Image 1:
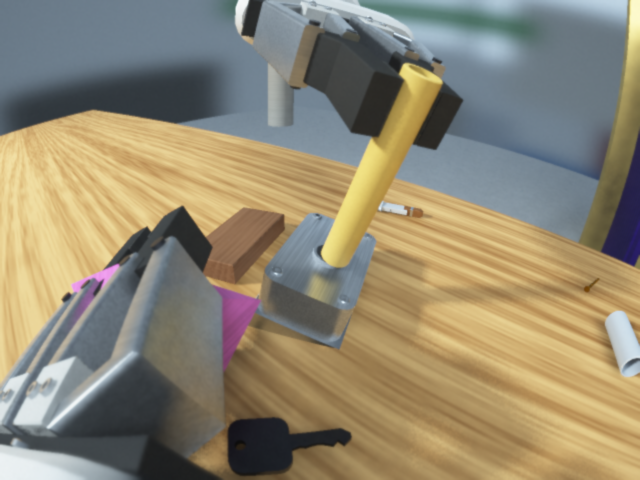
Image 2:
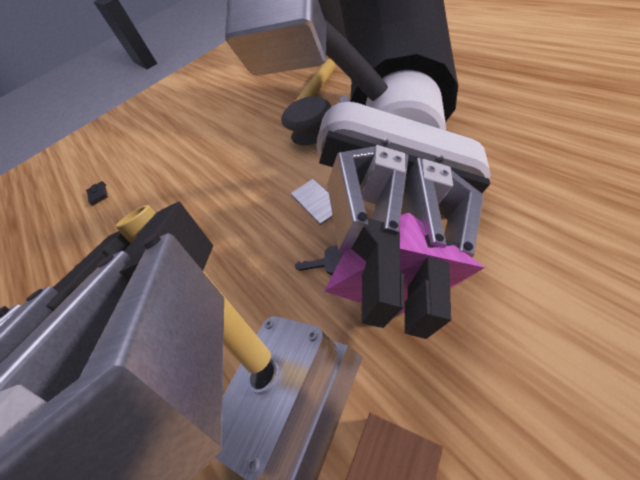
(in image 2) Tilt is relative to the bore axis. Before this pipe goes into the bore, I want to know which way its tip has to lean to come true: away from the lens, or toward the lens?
Away from the lens
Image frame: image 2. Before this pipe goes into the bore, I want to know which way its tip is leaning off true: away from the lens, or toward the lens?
Toward the lens
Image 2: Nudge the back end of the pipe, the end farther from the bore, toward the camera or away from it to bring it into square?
Toward the camera
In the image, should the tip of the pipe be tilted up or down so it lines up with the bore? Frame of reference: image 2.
up
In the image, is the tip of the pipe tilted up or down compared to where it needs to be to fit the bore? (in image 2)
down
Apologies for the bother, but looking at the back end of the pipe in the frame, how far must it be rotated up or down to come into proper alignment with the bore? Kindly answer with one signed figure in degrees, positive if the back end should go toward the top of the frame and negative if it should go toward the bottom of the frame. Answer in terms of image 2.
-10°
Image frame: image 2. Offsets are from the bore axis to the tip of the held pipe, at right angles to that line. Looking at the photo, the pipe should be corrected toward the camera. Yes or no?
Yes
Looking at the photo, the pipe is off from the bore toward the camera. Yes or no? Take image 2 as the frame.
No
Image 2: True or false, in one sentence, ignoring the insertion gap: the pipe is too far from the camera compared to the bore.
True, it is too far from the camera.
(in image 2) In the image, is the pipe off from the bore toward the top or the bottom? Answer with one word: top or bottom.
top
